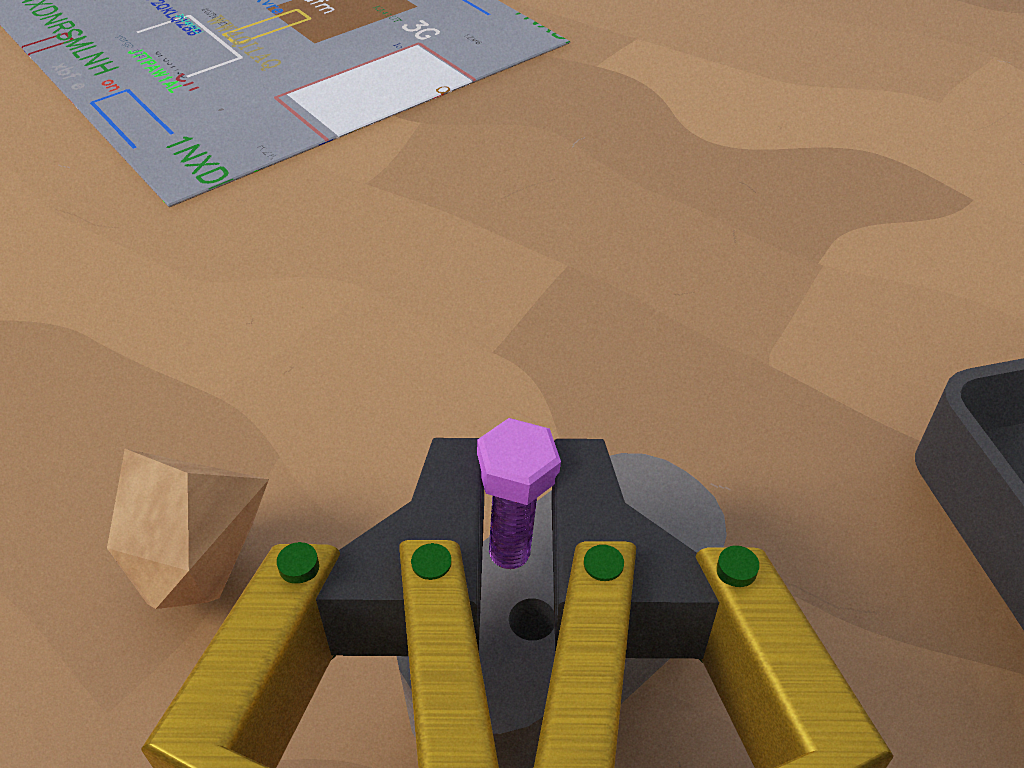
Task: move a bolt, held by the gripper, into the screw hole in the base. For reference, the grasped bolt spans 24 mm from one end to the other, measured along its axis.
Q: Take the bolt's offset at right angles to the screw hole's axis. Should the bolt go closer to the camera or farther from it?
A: Closer

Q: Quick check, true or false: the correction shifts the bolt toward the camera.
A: True

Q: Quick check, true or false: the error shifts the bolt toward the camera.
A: False

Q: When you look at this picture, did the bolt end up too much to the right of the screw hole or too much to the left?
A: left

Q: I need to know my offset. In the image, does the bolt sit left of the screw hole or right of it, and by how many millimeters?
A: Left of it, 3.1 mm

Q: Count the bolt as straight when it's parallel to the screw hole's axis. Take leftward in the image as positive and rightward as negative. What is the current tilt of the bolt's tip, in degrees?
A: 4°

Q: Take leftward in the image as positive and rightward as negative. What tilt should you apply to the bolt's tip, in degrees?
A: -4°
